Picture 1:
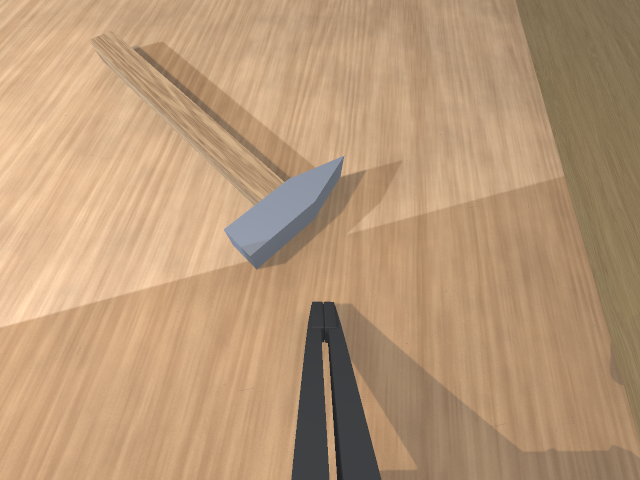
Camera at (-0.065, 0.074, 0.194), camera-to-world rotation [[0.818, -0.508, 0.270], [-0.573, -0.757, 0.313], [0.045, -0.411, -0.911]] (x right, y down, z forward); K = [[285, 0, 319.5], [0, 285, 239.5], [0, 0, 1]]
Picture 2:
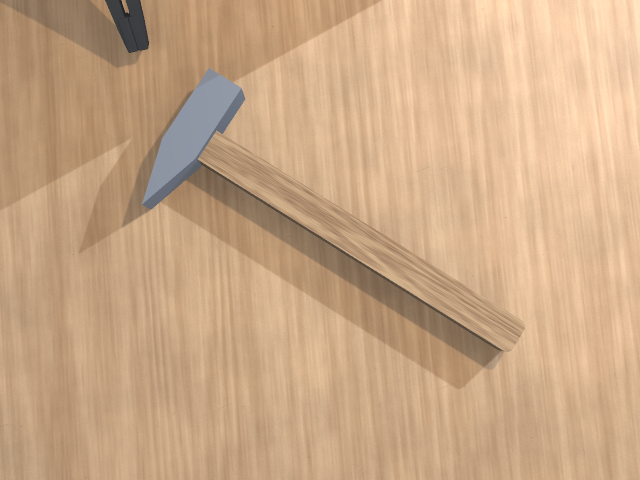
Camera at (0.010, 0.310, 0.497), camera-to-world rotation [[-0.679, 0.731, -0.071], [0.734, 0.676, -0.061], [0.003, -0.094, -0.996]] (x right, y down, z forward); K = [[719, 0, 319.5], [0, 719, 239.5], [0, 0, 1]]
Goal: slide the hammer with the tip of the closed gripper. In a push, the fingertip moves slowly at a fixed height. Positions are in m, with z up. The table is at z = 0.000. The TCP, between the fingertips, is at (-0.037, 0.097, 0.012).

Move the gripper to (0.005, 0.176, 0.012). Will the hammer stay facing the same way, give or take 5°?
No.

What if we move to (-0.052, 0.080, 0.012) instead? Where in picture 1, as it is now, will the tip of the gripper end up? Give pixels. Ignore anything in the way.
(319, 346)

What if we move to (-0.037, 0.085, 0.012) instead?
(333, 324)
